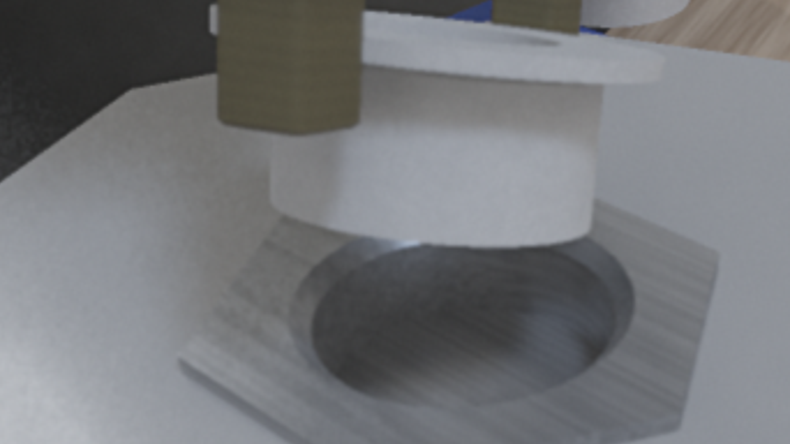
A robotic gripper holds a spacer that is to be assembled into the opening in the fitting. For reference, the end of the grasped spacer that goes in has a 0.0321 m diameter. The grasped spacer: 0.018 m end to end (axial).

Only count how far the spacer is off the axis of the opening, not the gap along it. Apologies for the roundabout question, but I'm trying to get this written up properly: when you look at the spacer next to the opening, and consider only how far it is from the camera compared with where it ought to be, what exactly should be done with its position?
Move it closer to the camera
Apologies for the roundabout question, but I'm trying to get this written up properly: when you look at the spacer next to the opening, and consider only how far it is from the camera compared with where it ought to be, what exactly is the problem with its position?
It's too far from the camera
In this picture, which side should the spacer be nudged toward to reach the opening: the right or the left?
It should be nudged toward the right.
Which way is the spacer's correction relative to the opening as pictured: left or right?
Right
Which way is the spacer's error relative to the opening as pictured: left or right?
Left
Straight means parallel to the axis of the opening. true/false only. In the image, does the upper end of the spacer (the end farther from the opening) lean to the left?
false
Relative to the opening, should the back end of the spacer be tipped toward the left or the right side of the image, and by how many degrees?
Toward the left side, 9 degrees
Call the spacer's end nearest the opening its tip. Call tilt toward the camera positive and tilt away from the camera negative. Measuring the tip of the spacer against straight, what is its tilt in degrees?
+19°
